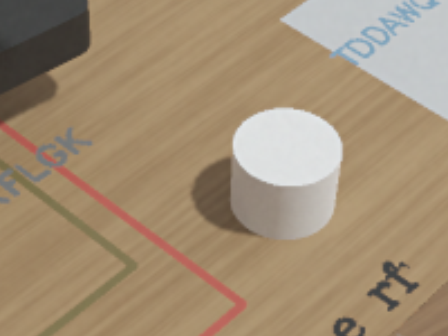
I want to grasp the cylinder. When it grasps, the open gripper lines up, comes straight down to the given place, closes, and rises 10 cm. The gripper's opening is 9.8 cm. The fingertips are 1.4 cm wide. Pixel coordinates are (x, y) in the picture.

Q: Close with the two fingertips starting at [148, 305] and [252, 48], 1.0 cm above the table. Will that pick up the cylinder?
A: No
